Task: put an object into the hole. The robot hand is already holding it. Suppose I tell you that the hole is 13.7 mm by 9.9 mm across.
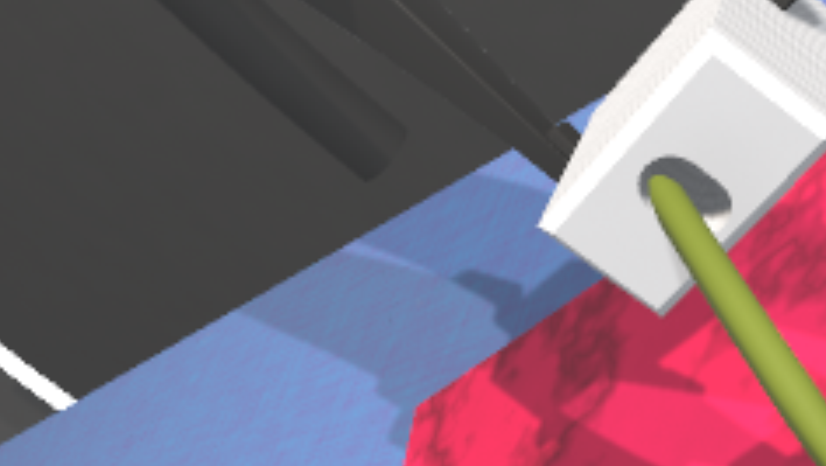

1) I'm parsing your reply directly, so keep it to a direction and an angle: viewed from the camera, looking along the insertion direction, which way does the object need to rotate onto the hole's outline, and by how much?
counterclockwise 36.3°
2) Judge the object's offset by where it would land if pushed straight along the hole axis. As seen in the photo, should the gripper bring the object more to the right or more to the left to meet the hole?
It should bring it more to the right.
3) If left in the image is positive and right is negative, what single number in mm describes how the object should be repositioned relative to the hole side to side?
-3.5 mm
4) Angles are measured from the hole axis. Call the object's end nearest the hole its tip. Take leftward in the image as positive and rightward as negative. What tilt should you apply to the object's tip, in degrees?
-31.4°
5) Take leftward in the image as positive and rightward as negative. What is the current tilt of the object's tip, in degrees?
31.4°
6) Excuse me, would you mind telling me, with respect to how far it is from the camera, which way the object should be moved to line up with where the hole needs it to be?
Farther from the camera
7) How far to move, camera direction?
1.4 mm away from the camera.
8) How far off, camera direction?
1.4 mm too close to the camera.
